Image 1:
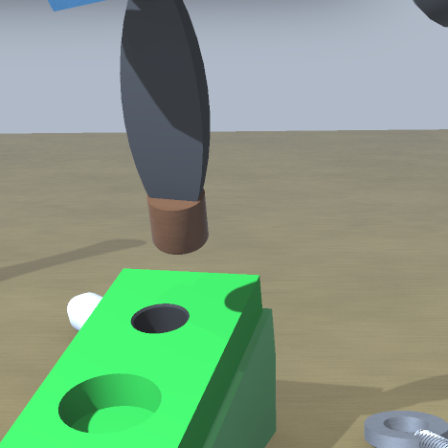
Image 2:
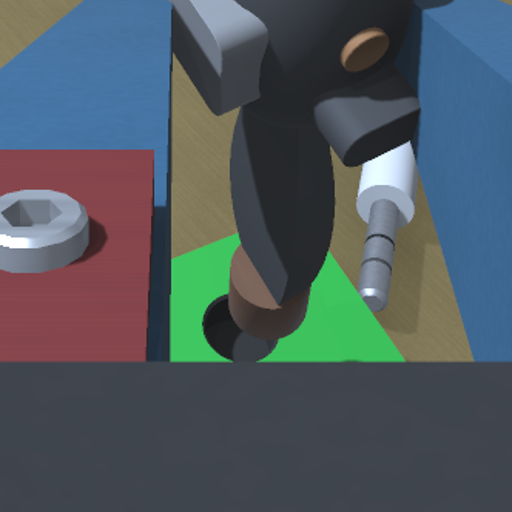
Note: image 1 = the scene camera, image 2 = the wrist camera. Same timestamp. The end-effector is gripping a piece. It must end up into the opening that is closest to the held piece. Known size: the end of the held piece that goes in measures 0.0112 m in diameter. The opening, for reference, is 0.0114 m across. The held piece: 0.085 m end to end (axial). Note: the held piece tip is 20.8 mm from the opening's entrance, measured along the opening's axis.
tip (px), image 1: (180, 238)
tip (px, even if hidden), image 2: (267, 303)
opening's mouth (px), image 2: (241, 326)
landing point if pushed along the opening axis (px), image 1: (190, 329)
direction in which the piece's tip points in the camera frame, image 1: [0.08, 0.84, 0.54]
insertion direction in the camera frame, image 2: [-0.10, 0.74, 0.67]
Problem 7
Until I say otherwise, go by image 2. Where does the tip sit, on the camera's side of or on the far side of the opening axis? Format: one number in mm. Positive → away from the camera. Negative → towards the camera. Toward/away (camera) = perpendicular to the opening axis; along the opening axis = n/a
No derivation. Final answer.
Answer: -8.1
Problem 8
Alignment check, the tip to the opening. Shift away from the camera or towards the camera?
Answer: away
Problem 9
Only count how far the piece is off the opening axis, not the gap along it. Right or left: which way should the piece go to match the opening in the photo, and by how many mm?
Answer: Left, 2.9 mm
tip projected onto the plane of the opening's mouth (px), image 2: (246, 377)
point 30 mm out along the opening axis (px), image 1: (143, 187)
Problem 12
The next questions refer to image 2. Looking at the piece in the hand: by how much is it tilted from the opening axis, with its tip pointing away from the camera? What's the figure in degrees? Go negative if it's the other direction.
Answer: 9
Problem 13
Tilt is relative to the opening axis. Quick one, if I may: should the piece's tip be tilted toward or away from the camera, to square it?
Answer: Toward
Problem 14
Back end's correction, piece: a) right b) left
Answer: a
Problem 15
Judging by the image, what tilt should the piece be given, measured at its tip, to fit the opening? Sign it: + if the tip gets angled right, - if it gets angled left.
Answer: -4°
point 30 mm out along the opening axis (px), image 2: (270, 214)
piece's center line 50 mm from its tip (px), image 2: (290, 105)
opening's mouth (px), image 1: (160, 318)
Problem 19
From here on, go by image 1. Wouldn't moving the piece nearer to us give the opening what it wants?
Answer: No
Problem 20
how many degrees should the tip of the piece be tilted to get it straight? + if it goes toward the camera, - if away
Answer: +10°
